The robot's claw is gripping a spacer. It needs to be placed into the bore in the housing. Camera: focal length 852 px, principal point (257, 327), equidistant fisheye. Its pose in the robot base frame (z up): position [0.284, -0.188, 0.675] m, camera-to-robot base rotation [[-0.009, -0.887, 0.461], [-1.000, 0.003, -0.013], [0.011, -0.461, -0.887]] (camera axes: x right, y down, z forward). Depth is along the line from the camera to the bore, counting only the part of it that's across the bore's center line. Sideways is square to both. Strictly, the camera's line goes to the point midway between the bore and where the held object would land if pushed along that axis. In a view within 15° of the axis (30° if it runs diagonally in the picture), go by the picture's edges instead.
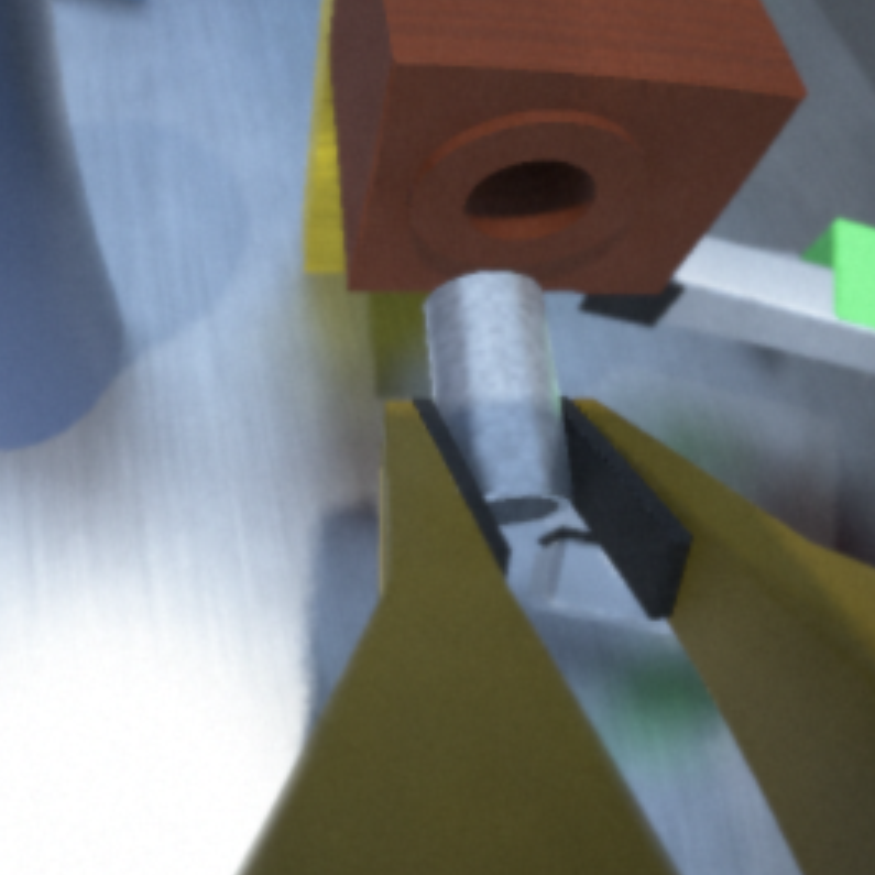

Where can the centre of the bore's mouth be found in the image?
(530, 202)
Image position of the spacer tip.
(483, 302)
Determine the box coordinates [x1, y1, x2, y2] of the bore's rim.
[464, 160, 596, 239]
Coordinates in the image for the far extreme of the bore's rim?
(535, 237)
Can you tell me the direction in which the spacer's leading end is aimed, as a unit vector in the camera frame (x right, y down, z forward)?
[0.00, -0.89, 0.46]
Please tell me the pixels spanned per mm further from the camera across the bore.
4.4
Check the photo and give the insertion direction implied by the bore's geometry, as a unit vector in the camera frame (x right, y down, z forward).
[-0.01, -0.89, 0.46]
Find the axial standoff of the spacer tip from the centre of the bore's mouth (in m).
0.013
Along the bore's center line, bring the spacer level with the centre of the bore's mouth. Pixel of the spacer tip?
(468, 210)
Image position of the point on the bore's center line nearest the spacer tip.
(549, 294)
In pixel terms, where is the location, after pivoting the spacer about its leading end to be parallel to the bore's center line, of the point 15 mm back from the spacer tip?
(500, 420)
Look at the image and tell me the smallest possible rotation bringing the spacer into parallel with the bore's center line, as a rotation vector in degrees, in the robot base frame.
[0, 0, 0]
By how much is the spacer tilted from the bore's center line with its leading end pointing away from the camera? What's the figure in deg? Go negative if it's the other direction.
0
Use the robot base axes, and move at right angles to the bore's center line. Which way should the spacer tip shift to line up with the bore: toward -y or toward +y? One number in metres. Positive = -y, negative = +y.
0.008
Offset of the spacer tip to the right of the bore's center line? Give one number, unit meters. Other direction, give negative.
-0.008
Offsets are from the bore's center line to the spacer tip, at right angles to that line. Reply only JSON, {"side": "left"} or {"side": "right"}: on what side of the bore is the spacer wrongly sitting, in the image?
{"side": "left"}
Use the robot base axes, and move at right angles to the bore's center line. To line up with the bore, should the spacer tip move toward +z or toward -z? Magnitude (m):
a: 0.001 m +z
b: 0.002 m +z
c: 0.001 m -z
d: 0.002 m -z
b
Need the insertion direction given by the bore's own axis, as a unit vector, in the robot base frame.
[1.00, 0.00, 0.00]
